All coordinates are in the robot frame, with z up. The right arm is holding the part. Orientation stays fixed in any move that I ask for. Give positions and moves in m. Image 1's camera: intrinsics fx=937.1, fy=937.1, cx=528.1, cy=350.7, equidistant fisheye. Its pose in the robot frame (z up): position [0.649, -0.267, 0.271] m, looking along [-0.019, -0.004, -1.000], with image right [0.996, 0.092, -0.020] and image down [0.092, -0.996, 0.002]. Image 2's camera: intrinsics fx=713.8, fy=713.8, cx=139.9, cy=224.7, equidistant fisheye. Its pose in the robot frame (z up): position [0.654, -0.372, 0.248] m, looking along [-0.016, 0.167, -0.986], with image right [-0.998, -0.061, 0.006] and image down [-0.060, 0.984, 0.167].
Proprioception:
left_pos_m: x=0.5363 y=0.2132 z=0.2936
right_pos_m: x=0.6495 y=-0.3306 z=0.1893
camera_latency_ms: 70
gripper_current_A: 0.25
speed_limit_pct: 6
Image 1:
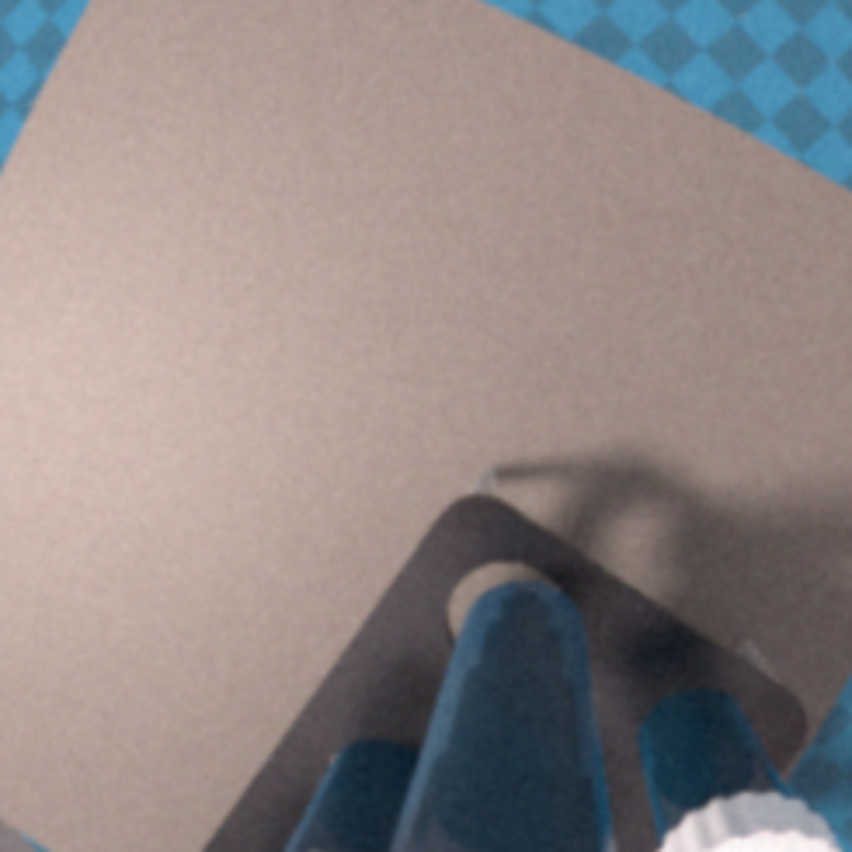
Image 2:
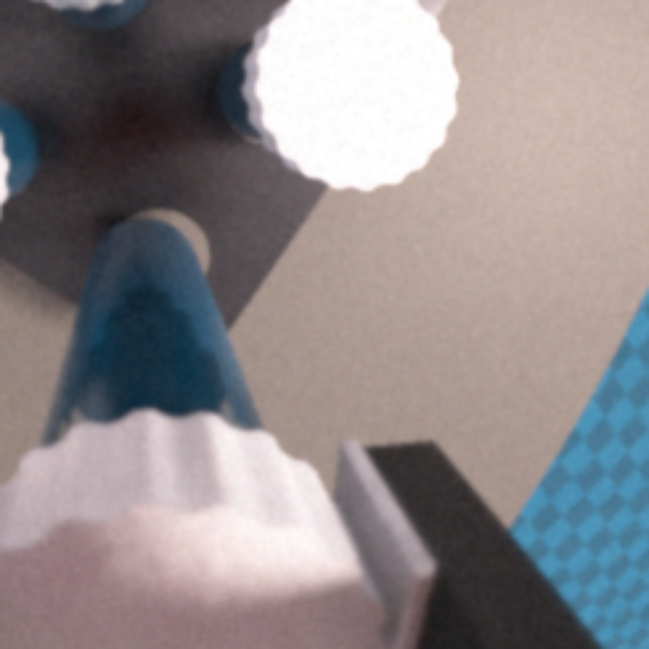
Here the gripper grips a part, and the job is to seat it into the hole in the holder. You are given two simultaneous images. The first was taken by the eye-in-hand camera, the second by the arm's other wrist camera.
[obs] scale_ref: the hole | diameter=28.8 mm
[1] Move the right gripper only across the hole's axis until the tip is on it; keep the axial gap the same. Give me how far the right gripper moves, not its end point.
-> x=-0.0039 y=0.0000 z=0.0000

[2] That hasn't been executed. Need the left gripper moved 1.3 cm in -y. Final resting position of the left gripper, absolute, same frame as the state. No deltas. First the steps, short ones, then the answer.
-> Now at x=0.5363 y=0.2132 z=0.2936
Move by x=0.0000 y=-0.0130 z=0.0000
x: 0.5363 + 0.0000 = 0.5363
y: 0.2132 - 0.0130 = 0.2002
z: 0.2936 + 0.0000 = 0.2936
Final answer: x=0.5363 y=0.2002 z=0.2936

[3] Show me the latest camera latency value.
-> 70 ms
